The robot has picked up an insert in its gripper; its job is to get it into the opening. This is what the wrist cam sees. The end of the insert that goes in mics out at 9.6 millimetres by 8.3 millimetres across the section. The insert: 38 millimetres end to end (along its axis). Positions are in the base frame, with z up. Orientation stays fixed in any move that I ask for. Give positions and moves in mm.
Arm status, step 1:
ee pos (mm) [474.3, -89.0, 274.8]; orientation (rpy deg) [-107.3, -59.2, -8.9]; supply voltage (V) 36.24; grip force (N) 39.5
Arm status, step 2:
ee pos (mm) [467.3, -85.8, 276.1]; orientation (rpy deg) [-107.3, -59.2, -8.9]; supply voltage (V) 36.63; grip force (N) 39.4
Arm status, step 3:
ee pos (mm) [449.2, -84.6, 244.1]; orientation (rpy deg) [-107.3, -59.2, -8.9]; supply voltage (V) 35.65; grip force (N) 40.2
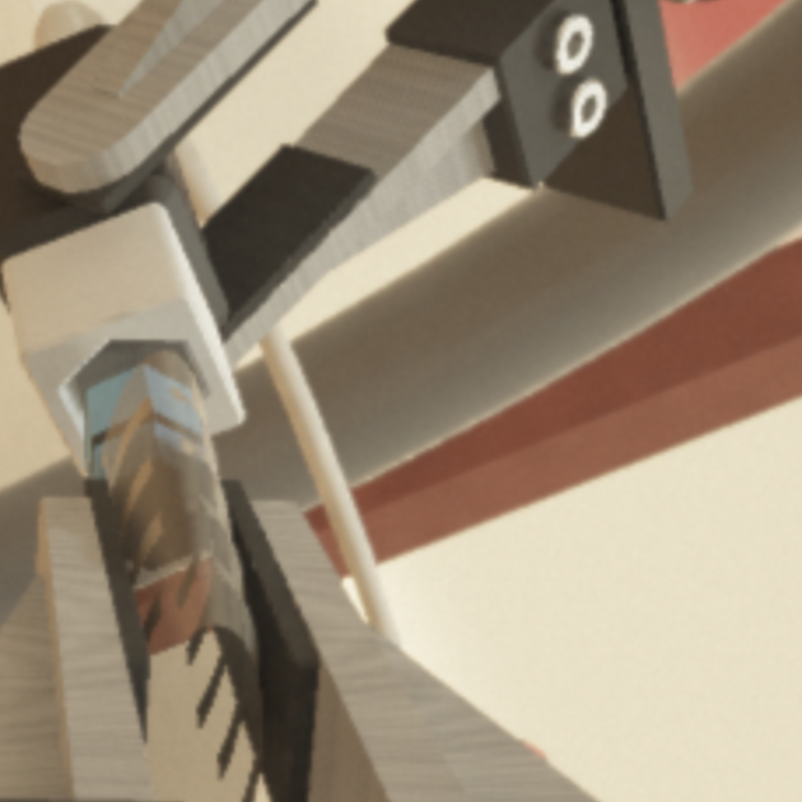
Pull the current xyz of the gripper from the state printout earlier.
[449.2, -84.6, 244.1]
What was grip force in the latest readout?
40.2 N
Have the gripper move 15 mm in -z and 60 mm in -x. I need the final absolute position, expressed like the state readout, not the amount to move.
[389.2, -84.6, 229.1]
